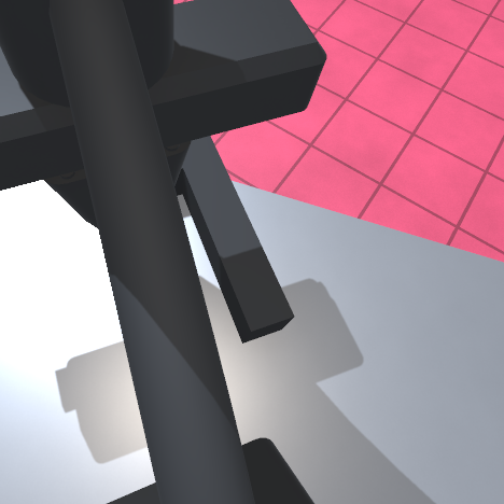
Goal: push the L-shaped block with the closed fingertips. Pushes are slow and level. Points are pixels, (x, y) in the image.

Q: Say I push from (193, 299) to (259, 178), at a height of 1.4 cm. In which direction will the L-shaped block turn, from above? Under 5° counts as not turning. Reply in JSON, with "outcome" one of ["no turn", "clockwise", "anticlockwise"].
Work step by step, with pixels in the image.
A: In the image, it goes mostly up.
The center of mass is at (197, 214).
The push's line passes right of the center of mass.
Pushing up, right of the center of mass, turns it counterclockwise.
Answer: {"outcome": "anticlockwise"}
